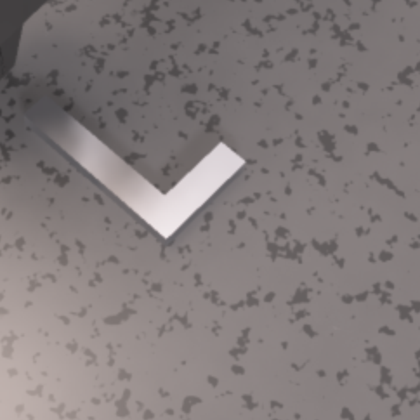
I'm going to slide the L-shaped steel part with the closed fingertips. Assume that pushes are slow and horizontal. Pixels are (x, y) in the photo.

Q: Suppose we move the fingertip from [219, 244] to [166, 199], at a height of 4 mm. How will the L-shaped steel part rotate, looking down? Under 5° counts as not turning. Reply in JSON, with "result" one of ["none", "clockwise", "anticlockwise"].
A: {"result": "none"}
